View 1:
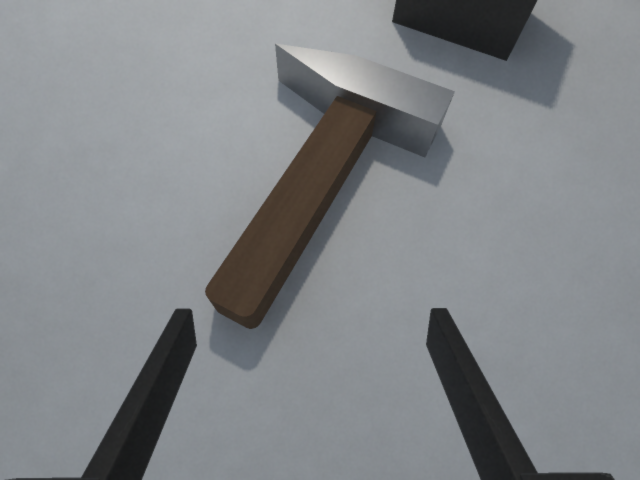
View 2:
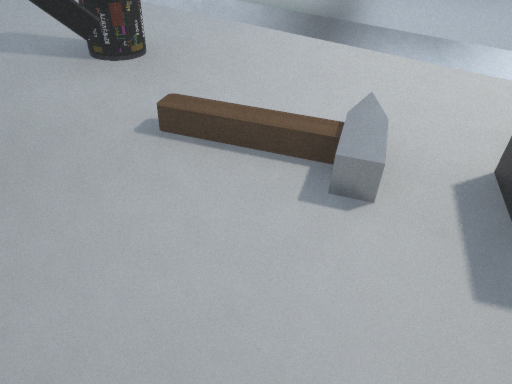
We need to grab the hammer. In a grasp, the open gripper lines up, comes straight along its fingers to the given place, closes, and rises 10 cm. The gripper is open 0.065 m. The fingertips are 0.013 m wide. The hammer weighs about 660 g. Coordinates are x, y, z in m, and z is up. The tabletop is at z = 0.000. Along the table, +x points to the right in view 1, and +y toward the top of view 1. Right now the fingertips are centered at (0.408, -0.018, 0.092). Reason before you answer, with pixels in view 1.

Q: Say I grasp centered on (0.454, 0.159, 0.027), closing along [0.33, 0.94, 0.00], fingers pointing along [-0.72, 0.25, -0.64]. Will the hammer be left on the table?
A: Open fingertips: (374, 108) and (401, 38)
Their height above the table: 0.027 m
Way in: clear.
The fingers overlap it by 0.011 m from their tips.
Width at the pads: 0.029 m
Once gripped, the pads press on it about 5° from head-on.
Weight: about 660 g
Center of mass: (366, 106)
The pads can hold that.
Answer: No
